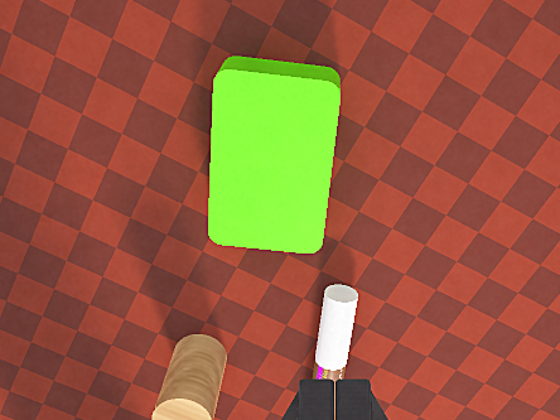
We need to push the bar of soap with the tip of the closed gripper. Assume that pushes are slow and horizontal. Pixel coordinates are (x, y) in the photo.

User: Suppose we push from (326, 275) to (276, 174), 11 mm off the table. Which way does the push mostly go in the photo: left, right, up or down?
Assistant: up

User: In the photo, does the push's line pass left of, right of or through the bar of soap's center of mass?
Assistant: Through it

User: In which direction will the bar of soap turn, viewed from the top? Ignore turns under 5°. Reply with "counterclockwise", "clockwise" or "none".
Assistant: none
